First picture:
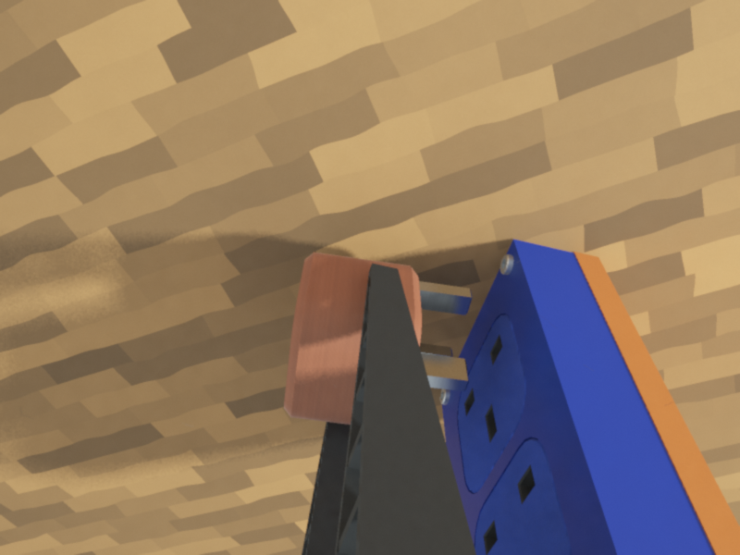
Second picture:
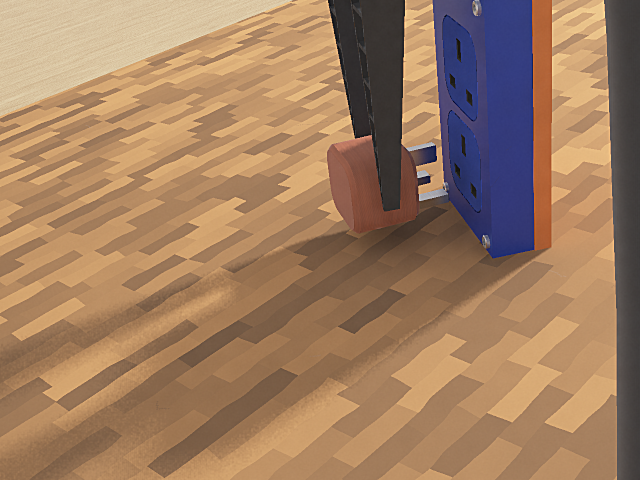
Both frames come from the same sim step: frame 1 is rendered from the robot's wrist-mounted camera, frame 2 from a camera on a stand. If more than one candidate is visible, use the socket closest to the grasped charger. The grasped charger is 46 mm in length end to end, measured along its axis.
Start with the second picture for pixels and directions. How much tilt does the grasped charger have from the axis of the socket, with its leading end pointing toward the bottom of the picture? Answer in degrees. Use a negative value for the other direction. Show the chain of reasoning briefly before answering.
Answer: Leading end at (436, 166)
30 mm back along its center line: (373, 181)
If it were straight, that would be at (372, 179)
The difference has a component of 2.5 px toward the bottom of the picture
At about 2.24 px/mm, that's 2.5 / 2.24 = 1.1 mm
Its back end leans asin(1.1 / 30) = 2° that way, so its leading end points toward the top of the picture
=> -2
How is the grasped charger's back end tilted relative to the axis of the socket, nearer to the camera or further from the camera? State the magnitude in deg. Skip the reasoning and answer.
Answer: nearer, 5°
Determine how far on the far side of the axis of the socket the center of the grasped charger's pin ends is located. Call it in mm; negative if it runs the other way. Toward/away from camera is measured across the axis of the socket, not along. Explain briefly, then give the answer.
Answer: The second picture: leading end at (436, 166), socket at (464, 161)
The first picture: leading end at (463, 355), socket at (486, 401)
Let g be the gap along the axis, d the offset away from the second picture's camera, and s the offset downward in the second picture
s ≈ 0.0 mm
In the second picture it looks 12.8 mm out along the axis: 0.96 g + 0.27 d = 12.8
In the first picture it looks -11.0 mm across the axis (down is positive): -0.95 d - 0.32 s = -11.0
Solving: g = 10.1 mm, d = 11.6 mm
=> +11.6
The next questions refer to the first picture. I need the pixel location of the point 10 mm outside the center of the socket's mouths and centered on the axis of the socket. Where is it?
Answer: (452, 395)
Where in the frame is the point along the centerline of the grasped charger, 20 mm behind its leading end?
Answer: (390, 345)
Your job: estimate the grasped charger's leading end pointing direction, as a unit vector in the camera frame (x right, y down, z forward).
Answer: [0.99, 0.14, 0.07]
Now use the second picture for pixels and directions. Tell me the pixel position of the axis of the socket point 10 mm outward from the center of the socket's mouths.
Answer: (442, 165)
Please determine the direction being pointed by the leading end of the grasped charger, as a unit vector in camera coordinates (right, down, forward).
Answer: [0.95, -0.24, 0.19]
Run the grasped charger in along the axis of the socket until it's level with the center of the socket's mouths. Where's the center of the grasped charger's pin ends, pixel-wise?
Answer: (457, 162)
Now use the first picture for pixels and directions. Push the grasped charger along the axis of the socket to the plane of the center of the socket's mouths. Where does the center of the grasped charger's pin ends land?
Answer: (497, 362)
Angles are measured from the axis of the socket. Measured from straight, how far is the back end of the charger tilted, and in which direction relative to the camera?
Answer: 3°, away from the camera
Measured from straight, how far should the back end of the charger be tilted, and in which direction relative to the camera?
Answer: 3°, toward the camera
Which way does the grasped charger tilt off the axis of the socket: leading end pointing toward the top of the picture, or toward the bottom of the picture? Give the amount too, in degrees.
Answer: up, 4°
